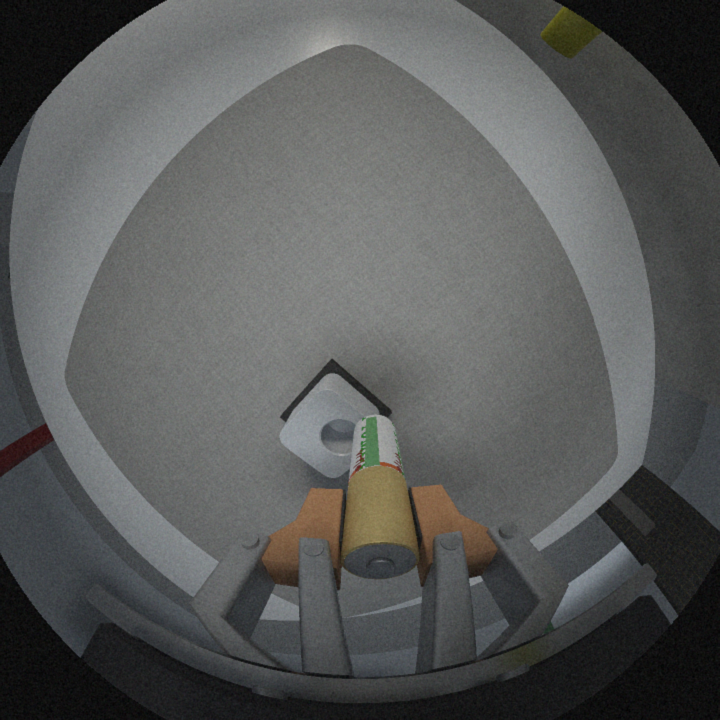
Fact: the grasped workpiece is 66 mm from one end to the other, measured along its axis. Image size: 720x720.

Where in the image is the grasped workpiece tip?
(374, 432)
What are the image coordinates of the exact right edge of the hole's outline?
(360, 438)
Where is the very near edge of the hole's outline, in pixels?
(340, 420)
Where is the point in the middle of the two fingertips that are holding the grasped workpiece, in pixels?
(376, 504)
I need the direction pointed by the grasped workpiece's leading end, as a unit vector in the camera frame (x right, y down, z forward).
[0.03, -0.22, 0.97]
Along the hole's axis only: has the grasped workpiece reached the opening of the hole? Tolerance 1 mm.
No
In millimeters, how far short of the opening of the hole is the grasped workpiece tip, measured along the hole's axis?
8.1 mm
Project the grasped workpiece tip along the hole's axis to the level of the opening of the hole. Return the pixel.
(373, 424)
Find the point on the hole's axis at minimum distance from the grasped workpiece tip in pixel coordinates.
(339, 447)
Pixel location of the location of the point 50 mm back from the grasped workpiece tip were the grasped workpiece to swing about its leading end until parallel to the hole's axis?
(383, 520)
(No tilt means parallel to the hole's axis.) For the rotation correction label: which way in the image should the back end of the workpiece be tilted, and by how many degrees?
Right, 1.6°
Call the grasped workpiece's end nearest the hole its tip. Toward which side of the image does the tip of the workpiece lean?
Right
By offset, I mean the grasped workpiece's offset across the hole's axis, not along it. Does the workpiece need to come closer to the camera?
No.
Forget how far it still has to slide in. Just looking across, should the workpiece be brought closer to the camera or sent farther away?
farther away
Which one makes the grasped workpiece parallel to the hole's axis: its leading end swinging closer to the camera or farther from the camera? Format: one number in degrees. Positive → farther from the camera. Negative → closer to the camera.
-0.9
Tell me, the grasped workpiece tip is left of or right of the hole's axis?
Right
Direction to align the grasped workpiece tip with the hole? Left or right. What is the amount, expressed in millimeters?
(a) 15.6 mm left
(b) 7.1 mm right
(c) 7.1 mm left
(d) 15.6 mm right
a
